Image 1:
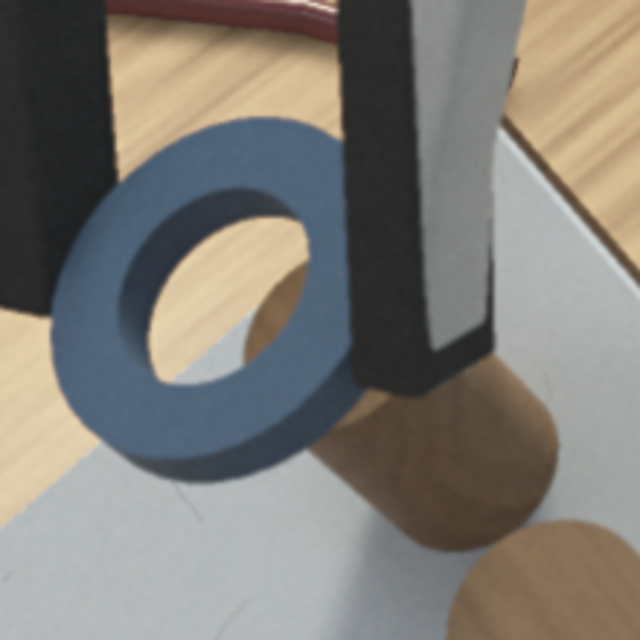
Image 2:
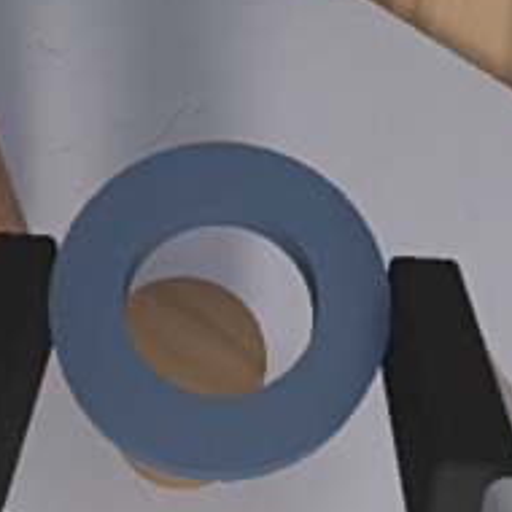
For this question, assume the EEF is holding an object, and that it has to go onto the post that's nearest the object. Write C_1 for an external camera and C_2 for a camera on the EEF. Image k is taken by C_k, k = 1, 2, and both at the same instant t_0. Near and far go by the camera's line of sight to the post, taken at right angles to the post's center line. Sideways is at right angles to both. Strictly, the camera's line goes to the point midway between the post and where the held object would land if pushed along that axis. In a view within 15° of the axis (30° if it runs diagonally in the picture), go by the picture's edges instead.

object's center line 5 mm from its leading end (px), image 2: (220, 302)
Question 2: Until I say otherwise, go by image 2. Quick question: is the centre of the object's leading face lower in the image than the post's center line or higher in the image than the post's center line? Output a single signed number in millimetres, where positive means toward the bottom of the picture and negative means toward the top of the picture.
-2.7
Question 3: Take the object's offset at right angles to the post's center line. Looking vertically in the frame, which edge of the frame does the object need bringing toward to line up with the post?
The bottom edge
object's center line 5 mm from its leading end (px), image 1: (219, 292)
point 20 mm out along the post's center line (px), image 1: (244, 254)
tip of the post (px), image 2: (181, 358)
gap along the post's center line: 10.5 mm
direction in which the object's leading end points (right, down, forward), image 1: [0.59, 0.34, 0.74]
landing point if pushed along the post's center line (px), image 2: (217, 337)
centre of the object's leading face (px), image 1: (242, 313)
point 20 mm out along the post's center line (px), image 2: (179, 313)
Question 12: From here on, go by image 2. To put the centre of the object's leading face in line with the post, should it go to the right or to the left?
left
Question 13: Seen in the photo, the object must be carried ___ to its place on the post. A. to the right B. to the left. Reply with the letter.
B
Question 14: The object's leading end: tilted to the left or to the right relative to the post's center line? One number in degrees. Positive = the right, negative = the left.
-1.0
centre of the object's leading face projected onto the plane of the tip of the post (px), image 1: (288, 355)
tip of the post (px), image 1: (333, 337)
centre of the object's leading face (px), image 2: (219, 314)
